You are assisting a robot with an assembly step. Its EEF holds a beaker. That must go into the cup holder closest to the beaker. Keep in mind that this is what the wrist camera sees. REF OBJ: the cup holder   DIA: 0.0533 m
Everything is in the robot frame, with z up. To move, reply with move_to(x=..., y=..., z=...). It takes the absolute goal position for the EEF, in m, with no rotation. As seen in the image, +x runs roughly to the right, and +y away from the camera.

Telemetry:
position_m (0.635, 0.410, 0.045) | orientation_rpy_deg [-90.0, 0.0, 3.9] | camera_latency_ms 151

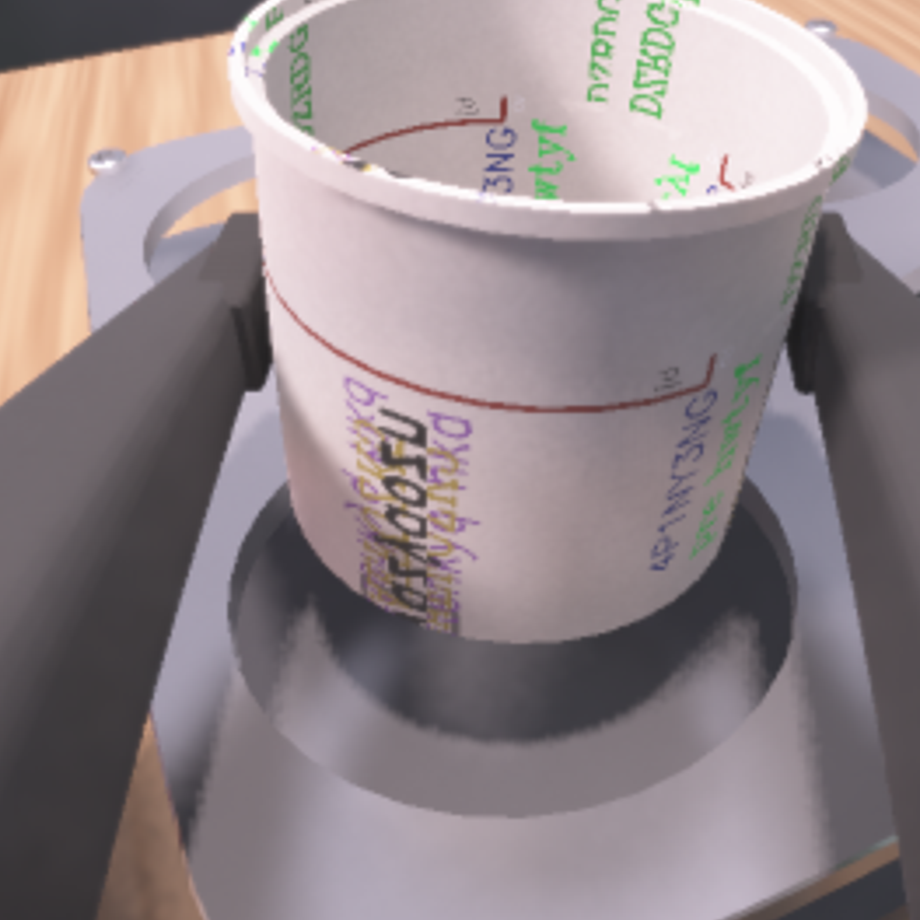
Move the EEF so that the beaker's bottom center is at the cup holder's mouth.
move_to(x=0.636, y=0.399, z=0.042)
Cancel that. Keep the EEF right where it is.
move_to(x=0.635, y=0.410, z=0.045)
